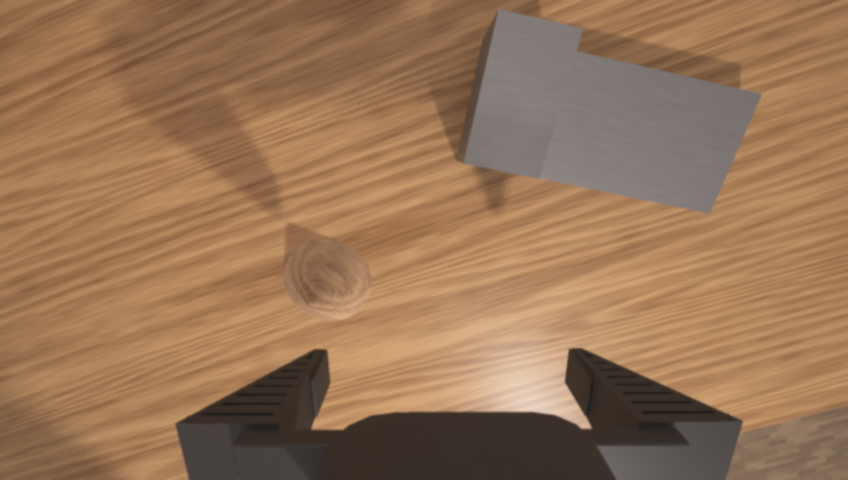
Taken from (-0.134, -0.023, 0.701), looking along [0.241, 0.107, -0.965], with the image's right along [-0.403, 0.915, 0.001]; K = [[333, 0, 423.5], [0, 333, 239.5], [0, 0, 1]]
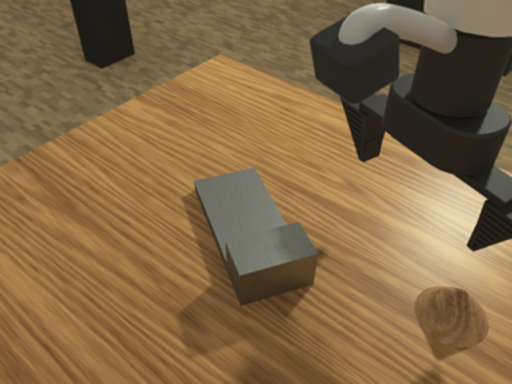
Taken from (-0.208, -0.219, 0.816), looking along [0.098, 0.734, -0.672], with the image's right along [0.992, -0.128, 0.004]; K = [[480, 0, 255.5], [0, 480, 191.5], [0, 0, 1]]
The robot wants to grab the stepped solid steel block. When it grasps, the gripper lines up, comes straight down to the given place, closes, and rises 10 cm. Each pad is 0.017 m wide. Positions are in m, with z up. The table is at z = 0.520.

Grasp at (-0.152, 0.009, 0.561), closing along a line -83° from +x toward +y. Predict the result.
The fingers miss it, and close on air.
